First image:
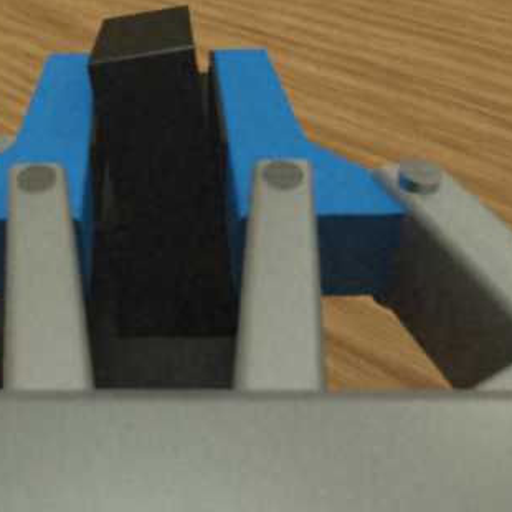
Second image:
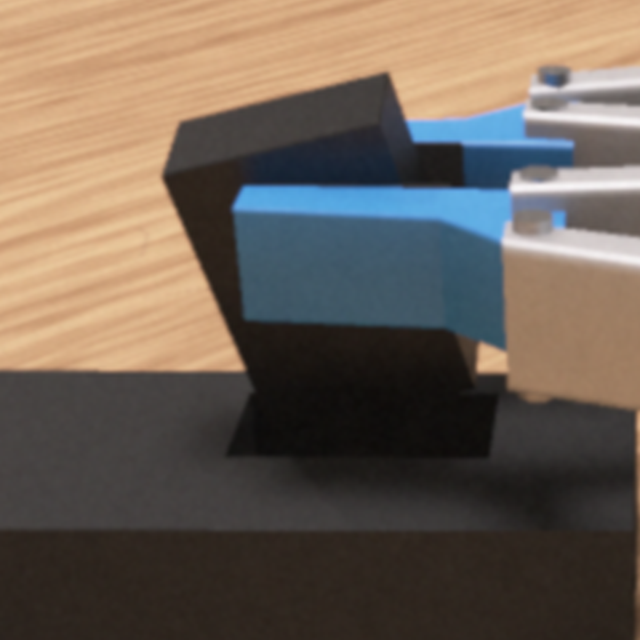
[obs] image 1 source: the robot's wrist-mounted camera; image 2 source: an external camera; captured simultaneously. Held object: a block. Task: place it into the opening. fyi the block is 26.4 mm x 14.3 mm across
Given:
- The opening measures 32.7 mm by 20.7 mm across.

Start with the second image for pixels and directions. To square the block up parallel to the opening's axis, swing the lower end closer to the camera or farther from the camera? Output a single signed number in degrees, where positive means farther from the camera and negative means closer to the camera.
-6.5
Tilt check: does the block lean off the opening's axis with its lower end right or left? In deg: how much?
Right, 15.3°
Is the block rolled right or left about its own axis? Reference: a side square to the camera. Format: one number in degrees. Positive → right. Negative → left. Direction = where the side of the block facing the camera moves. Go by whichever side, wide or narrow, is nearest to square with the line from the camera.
-15.1
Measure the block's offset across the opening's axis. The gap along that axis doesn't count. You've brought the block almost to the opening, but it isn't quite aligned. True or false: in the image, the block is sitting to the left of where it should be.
False
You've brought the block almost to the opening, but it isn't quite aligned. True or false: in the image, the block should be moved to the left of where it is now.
True
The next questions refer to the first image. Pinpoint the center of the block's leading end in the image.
[180, 242]
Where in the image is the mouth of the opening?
[179, 258]
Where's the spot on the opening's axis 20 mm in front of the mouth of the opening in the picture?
[179, 166]
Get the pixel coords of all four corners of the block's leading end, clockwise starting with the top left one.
[140, 210], [218, 199], [231, 283], [134, 295]
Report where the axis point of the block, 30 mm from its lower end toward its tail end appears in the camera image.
[149, 69]
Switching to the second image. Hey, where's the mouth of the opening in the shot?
[366, 424]
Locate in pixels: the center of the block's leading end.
[378, 382]
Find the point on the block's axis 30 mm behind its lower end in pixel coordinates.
[294, 168]
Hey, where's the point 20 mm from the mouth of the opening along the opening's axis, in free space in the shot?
[354, 273]
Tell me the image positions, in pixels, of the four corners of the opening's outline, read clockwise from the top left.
[249, 391], [499, 393], [489, 458], [224, 457]
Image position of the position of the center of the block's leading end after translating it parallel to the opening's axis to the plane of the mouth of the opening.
[381, 424]
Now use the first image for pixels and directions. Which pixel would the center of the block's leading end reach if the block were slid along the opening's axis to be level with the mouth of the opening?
[180, 266]
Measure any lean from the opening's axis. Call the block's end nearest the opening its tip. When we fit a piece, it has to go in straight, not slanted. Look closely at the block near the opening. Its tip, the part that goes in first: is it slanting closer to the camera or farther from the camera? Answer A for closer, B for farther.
A
